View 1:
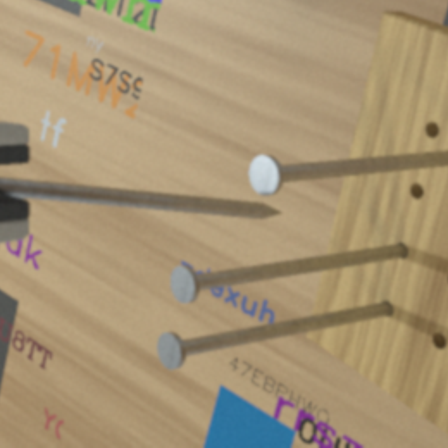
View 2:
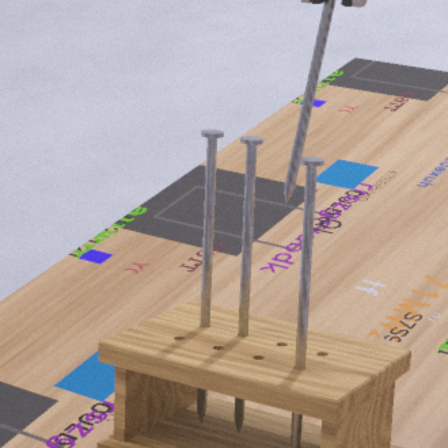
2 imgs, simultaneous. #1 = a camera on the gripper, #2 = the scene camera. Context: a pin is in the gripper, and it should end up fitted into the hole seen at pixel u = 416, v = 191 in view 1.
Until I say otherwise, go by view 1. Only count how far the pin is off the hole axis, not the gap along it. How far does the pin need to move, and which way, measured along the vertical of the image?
1 mm toward the top

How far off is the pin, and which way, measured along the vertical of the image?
1 mm toward the bottom

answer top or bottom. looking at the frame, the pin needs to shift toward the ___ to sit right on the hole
top

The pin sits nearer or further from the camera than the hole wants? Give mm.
Nearer, 4 mm.

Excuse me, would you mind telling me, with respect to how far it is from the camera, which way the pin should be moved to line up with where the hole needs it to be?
Farther from the camera

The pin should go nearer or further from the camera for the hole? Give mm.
Further, 4 mm.

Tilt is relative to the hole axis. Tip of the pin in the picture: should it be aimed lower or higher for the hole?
higher

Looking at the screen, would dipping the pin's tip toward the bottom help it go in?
No
